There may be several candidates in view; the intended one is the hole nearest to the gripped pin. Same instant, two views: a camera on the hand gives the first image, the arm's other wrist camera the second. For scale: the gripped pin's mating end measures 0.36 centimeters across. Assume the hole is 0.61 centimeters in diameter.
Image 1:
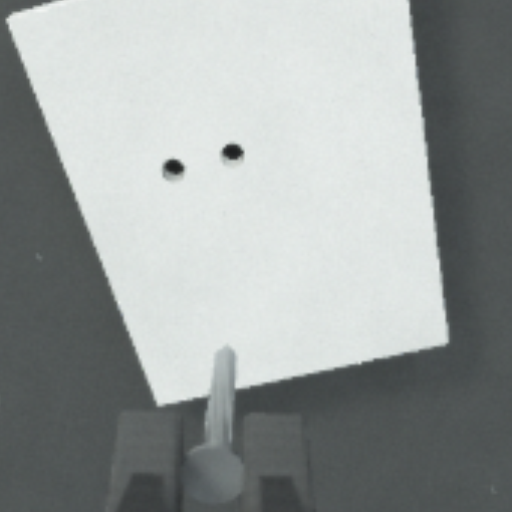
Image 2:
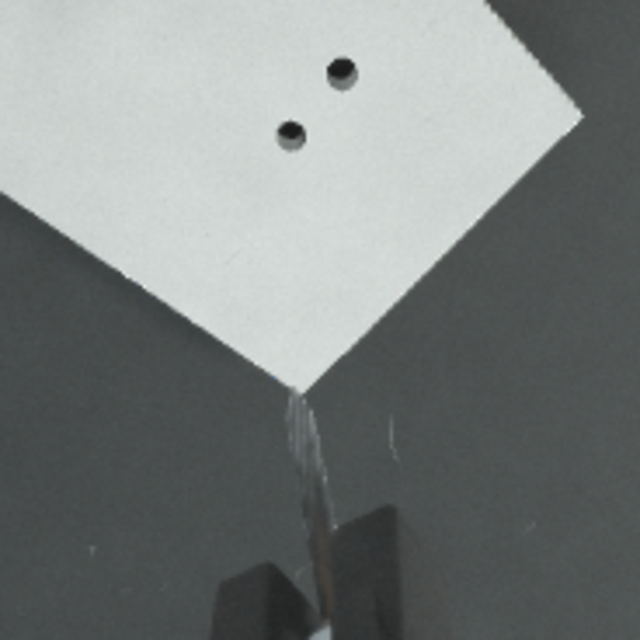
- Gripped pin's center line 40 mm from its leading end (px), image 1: (213, 471)
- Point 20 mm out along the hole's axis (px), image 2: (293, 181)
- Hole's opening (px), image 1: (232, 155)
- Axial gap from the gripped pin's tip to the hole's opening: 0.087 m

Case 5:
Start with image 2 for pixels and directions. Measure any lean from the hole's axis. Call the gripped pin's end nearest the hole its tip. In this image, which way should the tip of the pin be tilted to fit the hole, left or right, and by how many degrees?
Right, 5 degrees

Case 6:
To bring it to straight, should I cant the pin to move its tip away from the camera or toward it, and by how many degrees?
Tip away from the camera, 6°

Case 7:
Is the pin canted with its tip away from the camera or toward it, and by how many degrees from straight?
Tip toward the camera, 6°
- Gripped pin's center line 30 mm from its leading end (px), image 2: (327, 563)
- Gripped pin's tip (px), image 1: (227, 345)
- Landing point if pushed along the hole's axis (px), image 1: (232, 167)
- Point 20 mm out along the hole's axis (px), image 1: (231, 183)

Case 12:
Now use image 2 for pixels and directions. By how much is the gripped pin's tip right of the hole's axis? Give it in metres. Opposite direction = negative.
-0.002

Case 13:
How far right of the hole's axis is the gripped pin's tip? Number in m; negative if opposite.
-0.002
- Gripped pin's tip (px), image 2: (294, 387)
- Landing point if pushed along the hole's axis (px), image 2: (281, 123)

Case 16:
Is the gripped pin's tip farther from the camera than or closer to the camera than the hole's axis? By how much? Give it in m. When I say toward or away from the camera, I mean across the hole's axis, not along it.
Closer, 0.002 m
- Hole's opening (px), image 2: (291, 136)

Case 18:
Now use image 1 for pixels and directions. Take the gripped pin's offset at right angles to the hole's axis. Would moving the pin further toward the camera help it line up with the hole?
Yes

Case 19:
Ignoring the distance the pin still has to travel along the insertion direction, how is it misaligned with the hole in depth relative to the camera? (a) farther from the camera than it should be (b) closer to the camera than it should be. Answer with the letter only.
a
